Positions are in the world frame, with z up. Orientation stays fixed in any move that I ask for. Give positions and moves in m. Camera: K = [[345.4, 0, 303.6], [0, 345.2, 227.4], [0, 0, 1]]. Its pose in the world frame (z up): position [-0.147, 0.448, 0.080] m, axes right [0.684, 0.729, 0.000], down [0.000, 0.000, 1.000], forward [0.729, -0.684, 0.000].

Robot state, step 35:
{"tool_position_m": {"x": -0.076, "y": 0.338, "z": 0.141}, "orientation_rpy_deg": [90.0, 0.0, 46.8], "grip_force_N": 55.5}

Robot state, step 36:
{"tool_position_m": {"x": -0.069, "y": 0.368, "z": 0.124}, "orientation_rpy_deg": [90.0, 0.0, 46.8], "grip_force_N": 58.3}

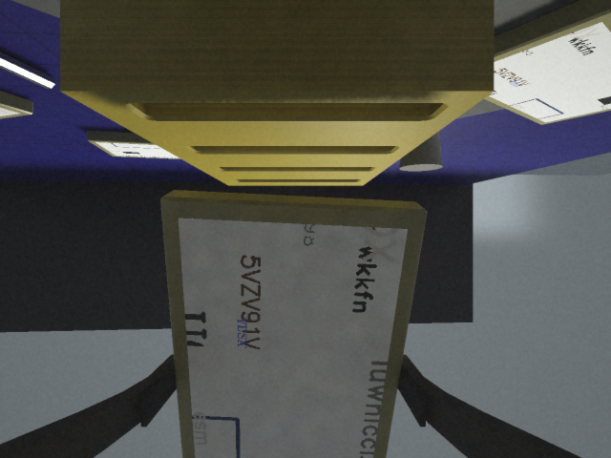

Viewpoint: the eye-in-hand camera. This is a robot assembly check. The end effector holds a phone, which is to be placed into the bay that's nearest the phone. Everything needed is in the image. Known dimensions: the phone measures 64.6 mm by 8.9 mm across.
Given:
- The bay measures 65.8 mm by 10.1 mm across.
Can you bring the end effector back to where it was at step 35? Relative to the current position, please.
{"x": -0.007, "y": -0.030, "z": 0.017}
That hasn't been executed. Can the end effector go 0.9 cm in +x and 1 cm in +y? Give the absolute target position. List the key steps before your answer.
Now at {"x": -0.069, "y": 0.368, "z": 0.124}
Move by {"x": 0.009, "y": 0.010, "z": 0.000}
x: -0.069 + 0.009 = -0.060
y: 0.368 + 0.010 = 0.378
z: 0.124 + 0.000 = 0.124
=> {"x": -0.060, "y": 0.378, "z": 0.124}
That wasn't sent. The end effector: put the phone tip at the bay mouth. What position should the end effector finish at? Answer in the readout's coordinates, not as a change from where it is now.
{"x": -0.078, "y": 0.374, "z": 0.106}
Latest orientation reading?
[90.0, 0.0, 46.8]
